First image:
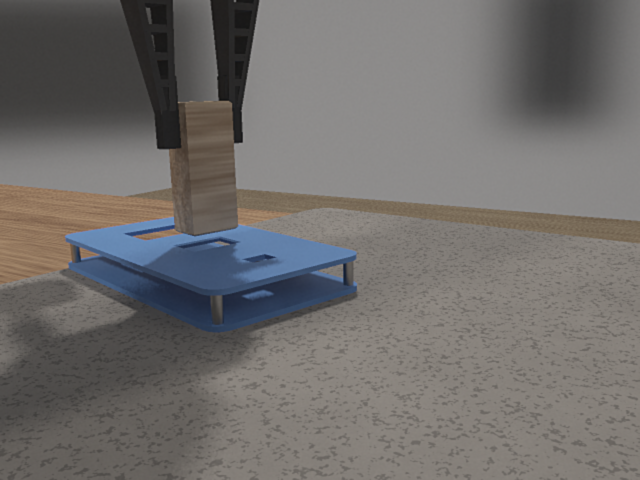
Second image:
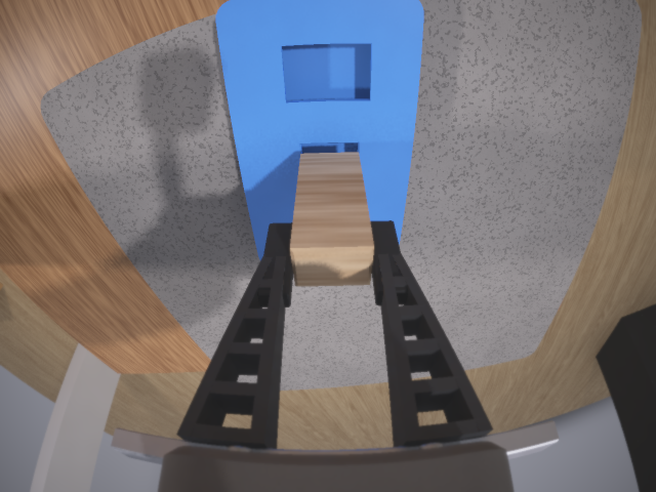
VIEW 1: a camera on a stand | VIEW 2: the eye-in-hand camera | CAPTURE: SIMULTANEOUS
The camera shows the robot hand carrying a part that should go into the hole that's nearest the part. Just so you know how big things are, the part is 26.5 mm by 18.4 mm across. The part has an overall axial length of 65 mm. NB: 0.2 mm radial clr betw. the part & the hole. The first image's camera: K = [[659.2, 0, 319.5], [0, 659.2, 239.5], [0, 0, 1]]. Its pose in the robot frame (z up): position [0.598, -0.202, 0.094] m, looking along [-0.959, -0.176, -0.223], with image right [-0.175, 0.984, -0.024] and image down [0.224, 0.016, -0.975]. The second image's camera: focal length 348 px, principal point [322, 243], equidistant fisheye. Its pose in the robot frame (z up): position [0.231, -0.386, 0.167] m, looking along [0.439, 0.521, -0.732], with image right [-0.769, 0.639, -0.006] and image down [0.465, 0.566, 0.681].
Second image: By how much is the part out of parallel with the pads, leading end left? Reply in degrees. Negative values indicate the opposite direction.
0

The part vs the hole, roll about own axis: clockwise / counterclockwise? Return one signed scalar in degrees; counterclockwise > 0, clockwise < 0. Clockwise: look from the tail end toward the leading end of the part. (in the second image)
0

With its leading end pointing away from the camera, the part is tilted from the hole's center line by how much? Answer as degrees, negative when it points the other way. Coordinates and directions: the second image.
0

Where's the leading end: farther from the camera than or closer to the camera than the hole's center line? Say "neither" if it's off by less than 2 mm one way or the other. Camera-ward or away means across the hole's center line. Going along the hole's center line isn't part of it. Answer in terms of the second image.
neither
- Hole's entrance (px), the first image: [207, 243]
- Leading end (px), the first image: [206, 230]
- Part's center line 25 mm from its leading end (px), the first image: [203, 182]
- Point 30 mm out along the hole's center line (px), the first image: [203, 185]
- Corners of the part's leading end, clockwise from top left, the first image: [178, 232], [217, 224], [235, 228], [194, 236]
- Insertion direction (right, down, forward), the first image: [0.02, 0.97, 0.22]
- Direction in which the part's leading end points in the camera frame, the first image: [0.02, 0.97, 0.22]
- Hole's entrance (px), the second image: [329, 161]
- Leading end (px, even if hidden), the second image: [330, 168]
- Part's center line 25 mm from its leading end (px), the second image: [330, 199]
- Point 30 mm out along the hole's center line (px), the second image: [330, 196]
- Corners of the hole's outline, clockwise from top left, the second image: [301, 145], [357, 143], [356, 176], [303, 178]
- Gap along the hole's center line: 7.0 mm
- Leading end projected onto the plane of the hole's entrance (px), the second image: [329, 161]
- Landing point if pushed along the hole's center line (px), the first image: [207, 243]
